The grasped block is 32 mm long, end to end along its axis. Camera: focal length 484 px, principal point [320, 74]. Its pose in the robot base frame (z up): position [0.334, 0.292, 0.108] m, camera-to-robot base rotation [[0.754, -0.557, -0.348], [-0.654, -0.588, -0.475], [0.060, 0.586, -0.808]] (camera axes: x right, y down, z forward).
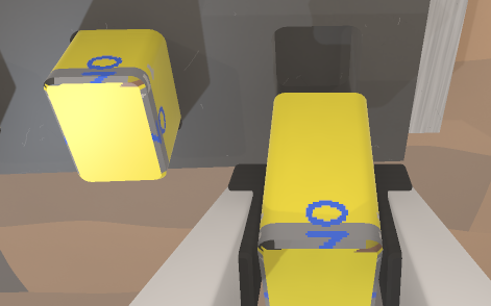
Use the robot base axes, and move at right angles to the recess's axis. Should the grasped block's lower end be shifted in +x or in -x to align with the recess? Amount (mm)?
+x, 3.4 mm
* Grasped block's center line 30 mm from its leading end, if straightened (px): [332, 276]

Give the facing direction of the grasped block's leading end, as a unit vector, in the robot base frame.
[0.08, 0.00, -1.00]
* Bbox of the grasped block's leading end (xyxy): [278, 93, 362, 177]
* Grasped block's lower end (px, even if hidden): [320, 138]

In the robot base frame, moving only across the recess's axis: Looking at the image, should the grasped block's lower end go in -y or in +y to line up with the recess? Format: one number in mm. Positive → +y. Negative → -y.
3.8

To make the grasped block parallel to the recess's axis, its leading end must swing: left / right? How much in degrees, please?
Left, 3.6 deg

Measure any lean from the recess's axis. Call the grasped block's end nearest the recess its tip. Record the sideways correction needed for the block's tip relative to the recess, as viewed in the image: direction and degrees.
Left, 3.6°
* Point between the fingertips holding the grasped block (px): [320, 191]
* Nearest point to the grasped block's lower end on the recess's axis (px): [320, 119]

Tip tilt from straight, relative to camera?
2.7° toward the camera.

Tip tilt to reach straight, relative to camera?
2.7° away from the camera.

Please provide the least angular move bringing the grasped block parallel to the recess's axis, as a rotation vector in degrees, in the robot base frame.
[0, 5, 0]

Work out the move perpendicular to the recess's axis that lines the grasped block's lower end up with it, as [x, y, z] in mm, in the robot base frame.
[3.4, 3.8, 0.0]

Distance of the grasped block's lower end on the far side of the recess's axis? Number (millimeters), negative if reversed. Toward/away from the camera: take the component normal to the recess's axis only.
5.1

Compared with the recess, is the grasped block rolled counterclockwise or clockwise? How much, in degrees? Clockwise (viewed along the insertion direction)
Counterclockwise, 1.0 deg

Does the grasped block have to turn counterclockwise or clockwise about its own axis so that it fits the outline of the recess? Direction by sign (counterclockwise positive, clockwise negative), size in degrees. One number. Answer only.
-1.0
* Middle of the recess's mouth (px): [316, 81]

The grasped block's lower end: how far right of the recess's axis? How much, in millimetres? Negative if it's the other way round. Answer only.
-0.4
